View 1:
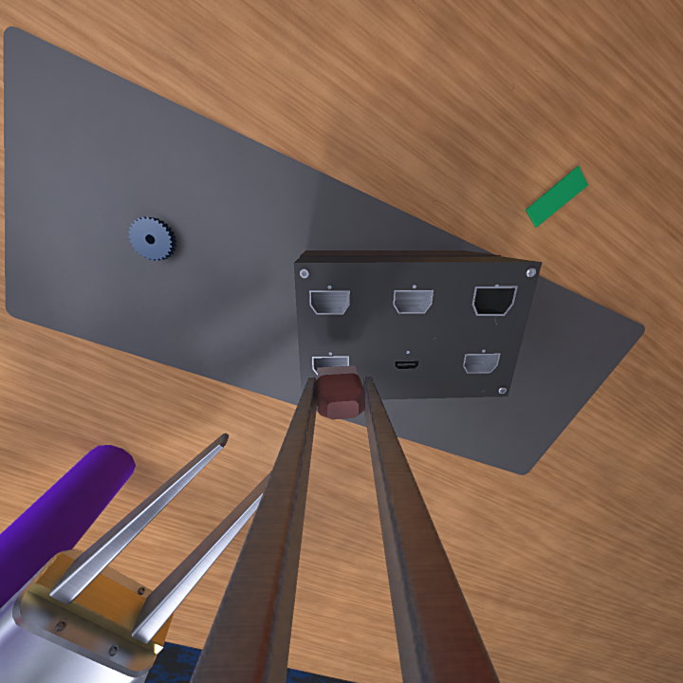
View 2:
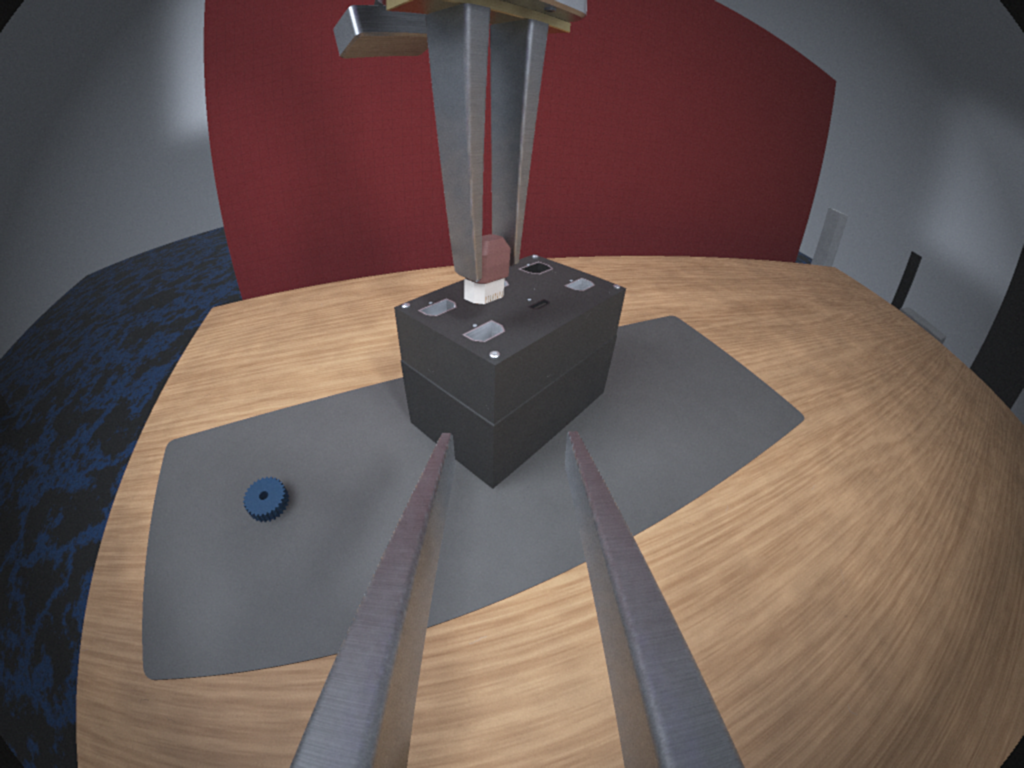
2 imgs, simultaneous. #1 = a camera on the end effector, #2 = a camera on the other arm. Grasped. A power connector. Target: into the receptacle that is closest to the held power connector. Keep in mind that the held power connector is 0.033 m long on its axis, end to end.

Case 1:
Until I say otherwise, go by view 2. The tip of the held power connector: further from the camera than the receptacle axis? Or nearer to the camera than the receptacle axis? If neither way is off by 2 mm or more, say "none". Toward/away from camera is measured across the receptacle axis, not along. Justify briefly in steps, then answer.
View 2: leading end at x=485, y=297, receptacle at x=486, y=331
View 1: leading end at x=336, y=375, receptacle at x=330, y=366
Let g be the gap along the axis, d the offset away from view 2's camera, and s the offset to the right in view 2
s ≈ -0.3 mm
In view 2 it looks 18.2 mm out along the axis: 0.86 g + 0.52 d = 18.2
In view 1 it looks 5.2 mm out along the axis: 0.45 g - 0.62 d + 0.64 s = 5.2
Solving: g = 18.4 mm, d = 4.6 mm
Final answer: further
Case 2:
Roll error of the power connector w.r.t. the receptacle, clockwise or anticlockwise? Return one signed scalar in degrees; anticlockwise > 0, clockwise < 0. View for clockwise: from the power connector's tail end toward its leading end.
1
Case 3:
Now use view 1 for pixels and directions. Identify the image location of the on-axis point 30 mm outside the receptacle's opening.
x=331, y=392
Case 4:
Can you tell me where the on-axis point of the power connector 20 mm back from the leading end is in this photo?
x=340, y=395
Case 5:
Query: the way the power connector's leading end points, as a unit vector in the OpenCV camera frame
[-0.11, -0.35, 0.93]
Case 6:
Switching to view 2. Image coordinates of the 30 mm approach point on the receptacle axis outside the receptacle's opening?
x=486, y=280
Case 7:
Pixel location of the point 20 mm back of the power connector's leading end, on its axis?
x=487, y=261
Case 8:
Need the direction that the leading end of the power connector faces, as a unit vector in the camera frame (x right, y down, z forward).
[-0.08, 0.81, 0.58]
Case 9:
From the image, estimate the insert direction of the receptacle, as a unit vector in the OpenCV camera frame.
[-0.05, 0.78, 0.63]
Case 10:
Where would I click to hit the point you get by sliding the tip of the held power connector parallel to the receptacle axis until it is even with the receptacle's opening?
x=485, y=327
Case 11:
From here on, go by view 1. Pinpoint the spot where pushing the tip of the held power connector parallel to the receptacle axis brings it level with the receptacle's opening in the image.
x=335, y=361
